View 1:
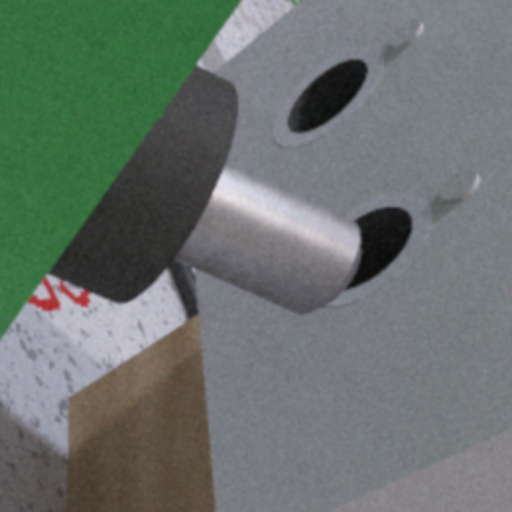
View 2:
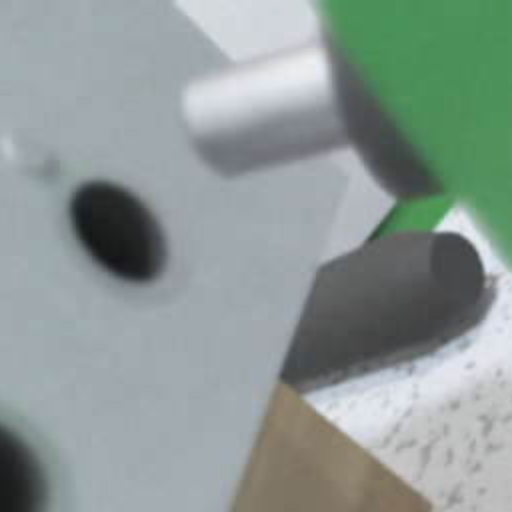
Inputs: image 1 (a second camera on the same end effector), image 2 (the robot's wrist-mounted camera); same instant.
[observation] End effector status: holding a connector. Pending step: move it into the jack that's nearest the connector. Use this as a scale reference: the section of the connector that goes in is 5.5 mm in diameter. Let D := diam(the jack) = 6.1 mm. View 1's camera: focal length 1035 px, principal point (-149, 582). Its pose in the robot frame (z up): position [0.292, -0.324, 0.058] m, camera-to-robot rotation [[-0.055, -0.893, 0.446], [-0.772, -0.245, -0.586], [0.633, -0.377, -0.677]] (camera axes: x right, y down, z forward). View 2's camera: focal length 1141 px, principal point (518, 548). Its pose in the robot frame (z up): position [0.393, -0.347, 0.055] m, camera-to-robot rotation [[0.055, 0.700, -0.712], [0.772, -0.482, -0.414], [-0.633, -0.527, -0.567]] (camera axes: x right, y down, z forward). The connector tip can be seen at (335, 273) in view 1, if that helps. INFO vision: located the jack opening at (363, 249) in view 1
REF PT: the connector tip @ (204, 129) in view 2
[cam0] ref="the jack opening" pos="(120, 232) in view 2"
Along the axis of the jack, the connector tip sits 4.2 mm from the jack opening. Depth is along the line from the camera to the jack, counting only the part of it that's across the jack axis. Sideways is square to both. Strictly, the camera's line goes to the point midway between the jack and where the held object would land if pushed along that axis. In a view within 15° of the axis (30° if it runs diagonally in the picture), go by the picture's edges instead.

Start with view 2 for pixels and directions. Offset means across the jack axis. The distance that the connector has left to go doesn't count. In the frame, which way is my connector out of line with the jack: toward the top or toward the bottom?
top

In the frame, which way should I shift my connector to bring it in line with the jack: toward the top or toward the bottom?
bottom

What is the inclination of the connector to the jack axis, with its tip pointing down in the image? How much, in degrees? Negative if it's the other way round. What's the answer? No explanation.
-18.8

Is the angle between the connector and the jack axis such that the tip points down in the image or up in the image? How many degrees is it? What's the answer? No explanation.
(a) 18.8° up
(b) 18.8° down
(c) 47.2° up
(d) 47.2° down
a

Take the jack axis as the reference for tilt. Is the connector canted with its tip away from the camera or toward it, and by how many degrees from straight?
Tip toward the camera, 3.8°

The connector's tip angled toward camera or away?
toward

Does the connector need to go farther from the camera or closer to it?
Closer to the camera, by 5.9 mm.

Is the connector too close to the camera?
No.
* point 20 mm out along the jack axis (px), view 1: (158, 18)
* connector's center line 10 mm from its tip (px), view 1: (182, 203)
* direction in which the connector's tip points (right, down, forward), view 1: [0.93, 0.32, 0.20]
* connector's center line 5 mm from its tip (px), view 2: (282, 108)
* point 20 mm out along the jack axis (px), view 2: (380, 21)
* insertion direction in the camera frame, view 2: [-0.76, 0.30, 0.58]
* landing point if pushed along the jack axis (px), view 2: (160, 167)
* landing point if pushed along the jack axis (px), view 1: (375, 316)

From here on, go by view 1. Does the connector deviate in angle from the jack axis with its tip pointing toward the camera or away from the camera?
toward
